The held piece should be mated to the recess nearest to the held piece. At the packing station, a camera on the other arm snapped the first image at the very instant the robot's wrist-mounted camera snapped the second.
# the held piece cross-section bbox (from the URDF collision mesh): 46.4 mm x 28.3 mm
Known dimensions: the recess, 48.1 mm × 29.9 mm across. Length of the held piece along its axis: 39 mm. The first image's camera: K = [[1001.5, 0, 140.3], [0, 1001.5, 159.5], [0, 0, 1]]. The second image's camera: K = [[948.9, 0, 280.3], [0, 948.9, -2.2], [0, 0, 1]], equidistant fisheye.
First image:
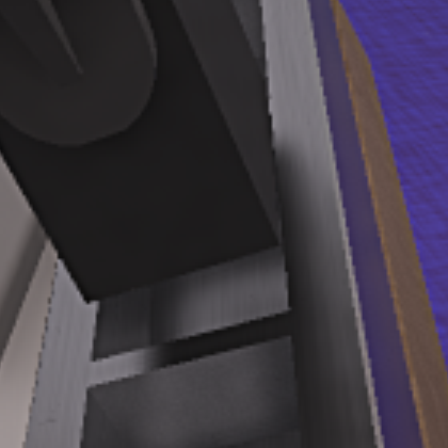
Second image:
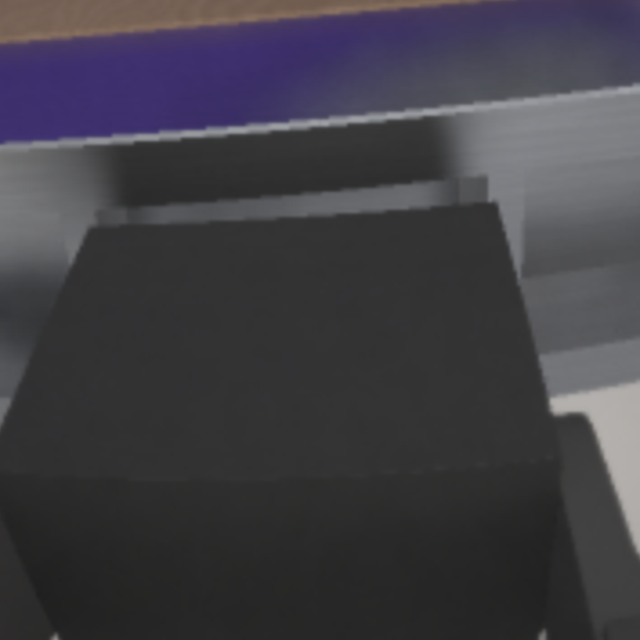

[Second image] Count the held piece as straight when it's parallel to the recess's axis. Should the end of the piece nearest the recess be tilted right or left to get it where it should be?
left
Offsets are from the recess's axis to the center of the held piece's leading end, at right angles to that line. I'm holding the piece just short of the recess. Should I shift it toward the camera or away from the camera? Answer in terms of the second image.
I should shift it away from the camera.
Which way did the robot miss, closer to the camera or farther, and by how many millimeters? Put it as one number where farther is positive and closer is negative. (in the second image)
-3 mm
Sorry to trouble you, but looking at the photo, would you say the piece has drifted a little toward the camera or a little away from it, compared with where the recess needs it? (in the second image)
toward
